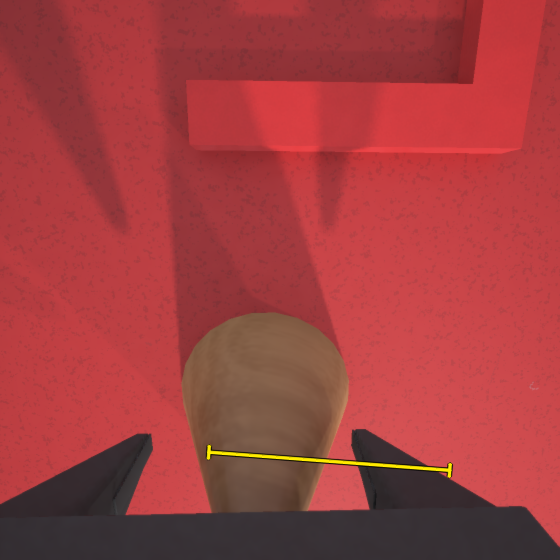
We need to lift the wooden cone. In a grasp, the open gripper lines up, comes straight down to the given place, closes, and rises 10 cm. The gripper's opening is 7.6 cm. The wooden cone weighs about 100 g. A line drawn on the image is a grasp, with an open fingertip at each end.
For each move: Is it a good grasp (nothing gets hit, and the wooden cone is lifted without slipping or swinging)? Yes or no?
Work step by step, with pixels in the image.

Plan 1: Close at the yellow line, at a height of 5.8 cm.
Open fingertips: [208, 452] and [449, 470]
Way in: clear.
The fingers overlap it by 1.2 cm from their tips.
They only catch its edge, so the first finger pushes it aside.
Answer: No
